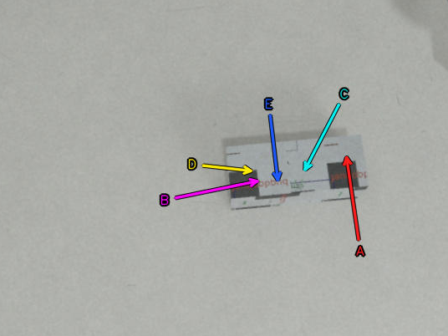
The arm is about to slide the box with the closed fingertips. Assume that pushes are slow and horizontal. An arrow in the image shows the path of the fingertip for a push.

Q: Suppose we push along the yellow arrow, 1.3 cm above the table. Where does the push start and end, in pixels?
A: From (203, 165) to (250, 170)

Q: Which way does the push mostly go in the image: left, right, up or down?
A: right

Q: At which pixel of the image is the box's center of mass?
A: (294, 173)

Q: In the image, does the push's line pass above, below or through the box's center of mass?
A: Through it

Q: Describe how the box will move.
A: It slides along with almost no turn.
